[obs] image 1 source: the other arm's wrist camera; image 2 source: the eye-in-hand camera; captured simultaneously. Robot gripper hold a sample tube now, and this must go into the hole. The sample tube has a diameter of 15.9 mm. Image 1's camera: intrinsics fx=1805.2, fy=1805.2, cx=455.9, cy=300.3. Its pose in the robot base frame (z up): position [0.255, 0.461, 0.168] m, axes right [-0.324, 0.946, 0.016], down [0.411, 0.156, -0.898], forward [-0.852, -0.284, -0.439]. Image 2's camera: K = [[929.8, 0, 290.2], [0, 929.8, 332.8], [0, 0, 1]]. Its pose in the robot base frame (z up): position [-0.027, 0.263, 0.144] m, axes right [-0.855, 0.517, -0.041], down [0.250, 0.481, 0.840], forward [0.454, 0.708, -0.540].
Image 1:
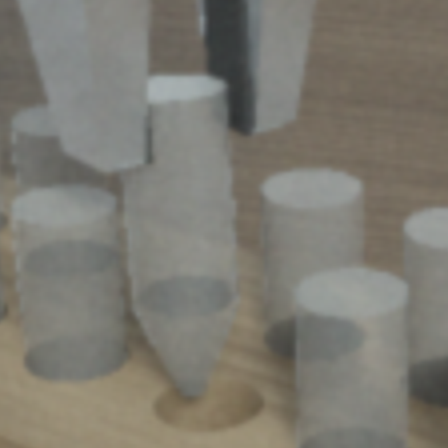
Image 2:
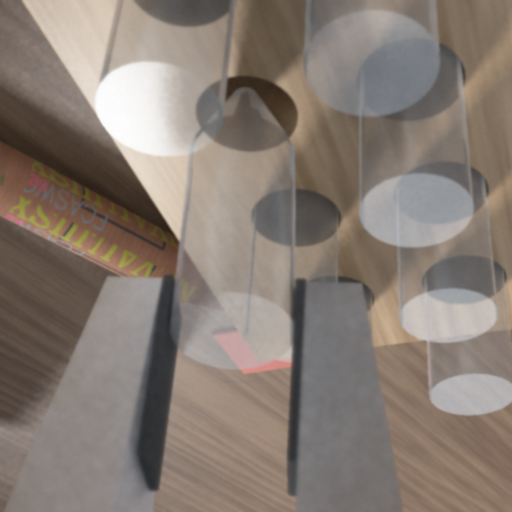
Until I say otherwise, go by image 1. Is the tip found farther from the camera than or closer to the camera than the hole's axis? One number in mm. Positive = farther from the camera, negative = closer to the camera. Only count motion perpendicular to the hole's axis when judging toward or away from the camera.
4
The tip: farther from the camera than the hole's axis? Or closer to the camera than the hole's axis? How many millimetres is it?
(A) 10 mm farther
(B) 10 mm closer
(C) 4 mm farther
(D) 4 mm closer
C
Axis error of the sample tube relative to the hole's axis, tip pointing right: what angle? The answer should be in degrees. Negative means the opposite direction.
1.1
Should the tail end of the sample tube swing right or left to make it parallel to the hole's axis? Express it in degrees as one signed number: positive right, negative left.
1.1
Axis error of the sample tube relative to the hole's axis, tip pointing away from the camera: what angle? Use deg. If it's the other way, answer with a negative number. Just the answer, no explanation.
-5.9
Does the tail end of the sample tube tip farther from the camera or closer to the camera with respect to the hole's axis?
farther
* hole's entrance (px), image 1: [208, 404]
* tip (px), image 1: [193, 391]
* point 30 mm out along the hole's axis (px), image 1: [199, 223]
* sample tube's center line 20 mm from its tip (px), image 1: [184, 269]
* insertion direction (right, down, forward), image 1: [-0.02, 0.90, 0.44]
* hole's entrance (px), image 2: [246, 115]
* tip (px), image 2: [245, 97]
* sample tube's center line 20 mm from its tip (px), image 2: [240, 183]
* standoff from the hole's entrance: 0 mm
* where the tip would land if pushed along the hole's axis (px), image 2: [245, 96]
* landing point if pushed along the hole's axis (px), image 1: [193, 393]
